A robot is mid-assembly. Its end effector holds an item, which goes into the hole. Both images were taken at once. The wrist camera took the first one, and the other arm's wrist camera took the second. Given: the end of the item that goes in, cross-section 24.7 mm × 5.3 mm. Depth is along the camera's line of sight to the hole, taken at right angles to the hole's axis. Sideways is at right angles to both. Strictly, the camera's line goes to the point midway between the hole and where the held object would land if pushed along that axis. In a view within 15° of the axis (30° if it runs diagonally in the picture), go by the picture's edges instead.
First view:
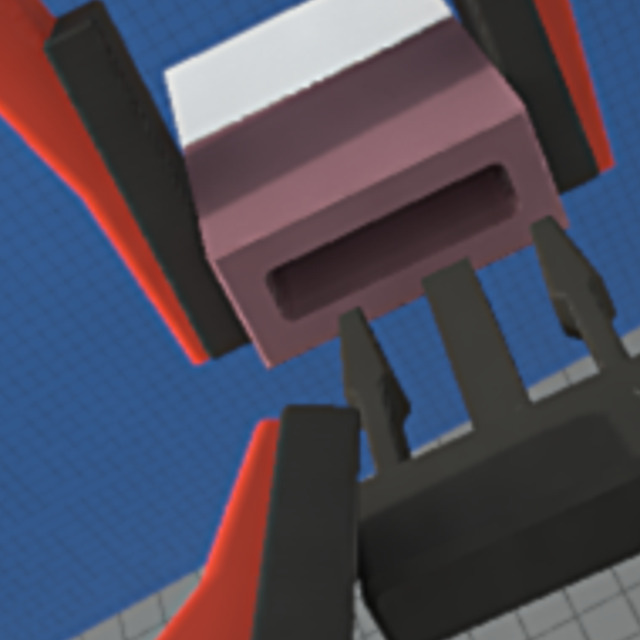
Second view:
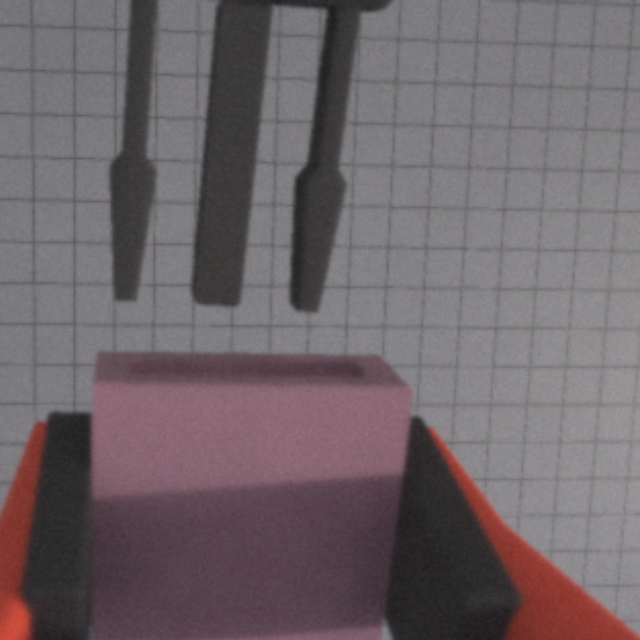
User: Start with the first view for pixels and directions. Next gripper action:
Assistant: Tilt the item's tail end 2.9° right, pivoting on its tip. Shift the item 3 mm left and 4 mm toward the camera. Then push it straight in.
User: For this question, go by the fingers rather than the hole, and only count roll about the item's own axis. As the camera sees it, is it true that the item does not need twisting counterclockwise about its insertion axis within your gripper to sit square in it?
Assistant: Yes
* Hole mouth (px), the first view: [392, 243]
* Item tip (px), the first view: [453, 288]
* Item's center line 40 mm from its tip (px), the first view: [545, 521]
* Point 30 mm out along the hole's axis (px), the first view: [461, 388]
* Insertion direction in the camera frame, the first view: [-0.19, -0.54, 0.82]
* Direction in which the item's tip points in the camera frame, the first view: [-0.14, -0.56, 0.82]
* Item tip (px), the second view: [214, 301]
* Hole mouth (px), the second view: [246, 367]
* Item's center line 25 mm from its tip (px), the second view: [239, 53]
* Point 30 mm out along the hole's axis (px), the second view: [264, 67]
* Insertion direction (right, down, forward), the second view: [-0.01, 0.92, 0.38]
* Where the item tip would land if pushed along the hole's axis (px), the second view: [211, 358]
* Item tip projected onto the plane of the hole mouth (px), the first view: [439, 261]
